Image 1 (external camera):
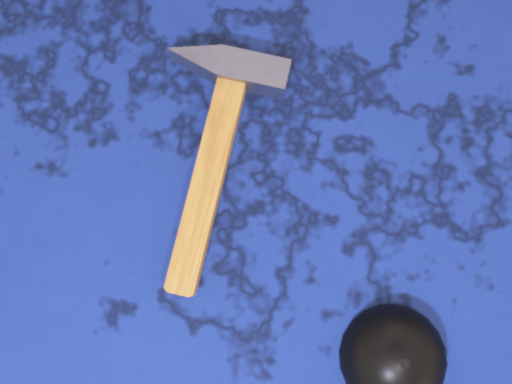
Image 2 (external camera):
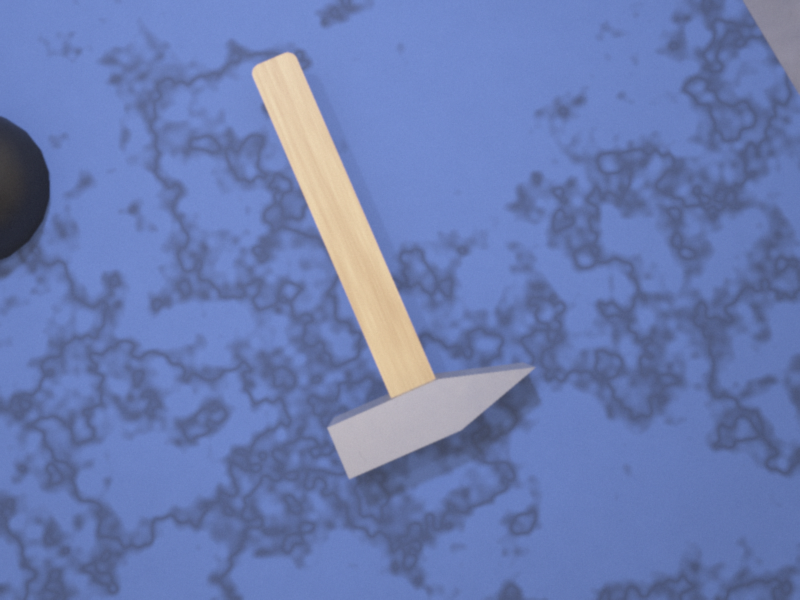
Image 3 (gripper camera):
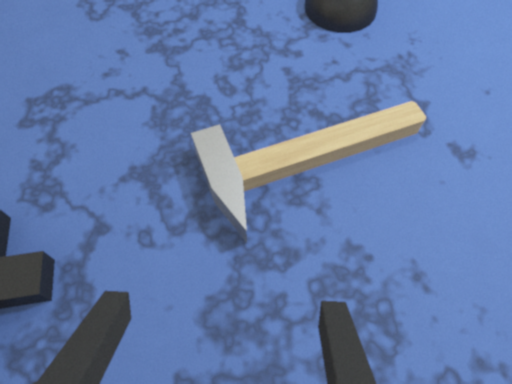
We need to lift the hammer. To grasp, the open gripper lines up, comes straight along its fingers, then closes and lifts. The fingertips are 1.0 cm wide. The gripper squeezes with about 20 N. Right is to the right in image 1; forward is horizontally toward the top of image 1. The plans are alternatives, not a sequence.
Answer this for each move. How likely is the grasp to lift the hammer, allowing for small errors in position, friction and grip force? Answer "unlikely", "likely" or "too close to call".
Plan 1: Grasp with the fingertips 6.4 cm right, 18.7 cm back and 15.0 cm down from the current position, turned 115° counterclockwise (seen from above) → unlikely
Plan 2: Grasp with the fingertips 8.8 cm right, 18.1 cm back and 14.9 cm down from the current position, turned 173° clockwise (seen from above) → unlikely
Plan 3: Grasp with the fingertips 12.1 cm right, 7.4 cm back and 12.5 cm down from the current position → unlikely
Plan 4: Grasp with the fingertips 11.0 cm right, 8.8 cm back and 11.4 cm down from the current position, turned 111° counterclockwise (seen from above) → unlikely
